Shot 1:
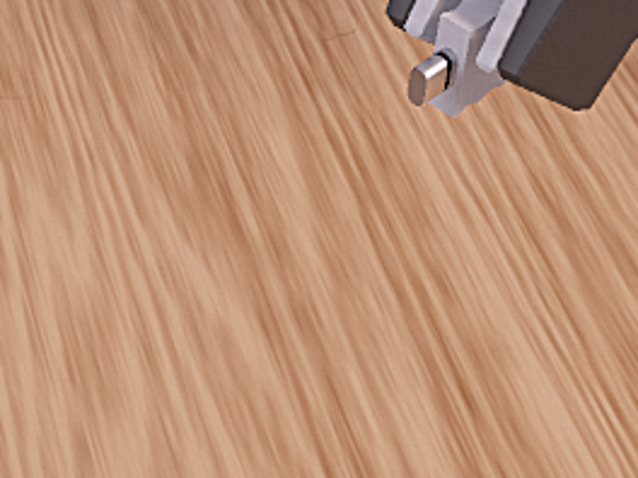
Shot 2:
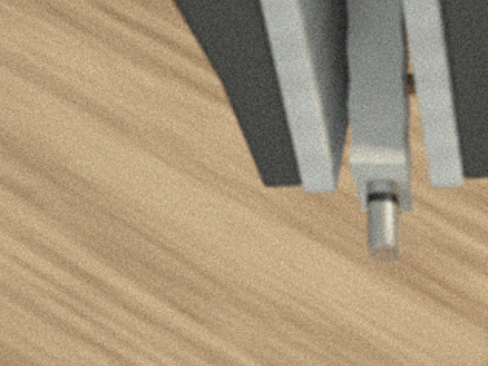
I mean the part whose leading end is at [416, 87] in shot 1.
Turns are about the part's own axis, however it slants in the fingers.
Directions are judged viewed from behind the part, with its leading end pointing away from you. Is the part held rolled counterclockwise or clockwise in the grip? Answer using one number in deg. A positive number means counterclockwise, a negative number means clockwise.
6

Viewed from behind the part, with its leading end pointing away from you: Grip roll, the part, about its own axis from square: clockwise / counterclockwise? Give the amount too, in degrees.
6° counterclockwise
